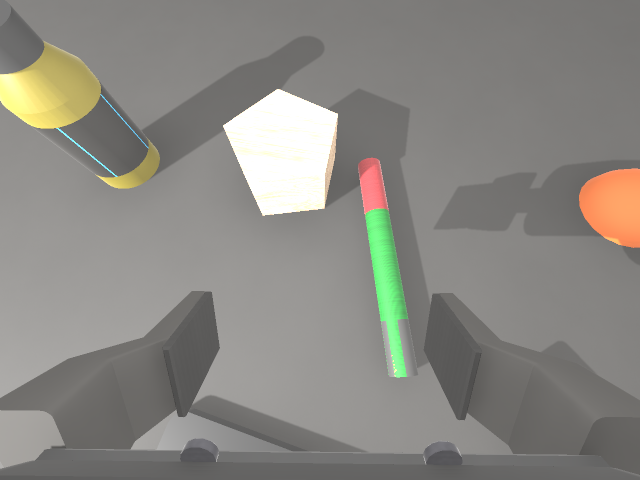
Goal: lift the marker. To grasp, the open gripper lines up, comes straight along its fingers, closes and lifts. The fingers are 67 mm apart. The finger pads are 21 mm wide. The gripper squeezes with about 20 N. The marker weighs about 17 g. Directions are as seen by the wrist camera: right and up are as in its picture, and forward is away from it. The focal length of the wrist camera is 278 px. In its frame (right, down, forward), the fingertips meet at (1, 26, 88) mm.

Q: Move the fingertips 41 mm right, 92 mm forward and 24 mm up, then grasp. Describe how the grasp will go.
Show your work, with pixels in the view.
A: Open fingertips: (332, 242) and (435, 243)
Their height above the table: 10 mm
Way in: clear.
The fingers overlap it by 16 mm from their tips.
Width at the pads: 16 mm
Once gripped, the pads press on it about 5° from head-on.
Weight: about 17 g
Center of mass: (383, 255)
The pads can hold that.
Answer: It's held firmly, and lifts cleanly.
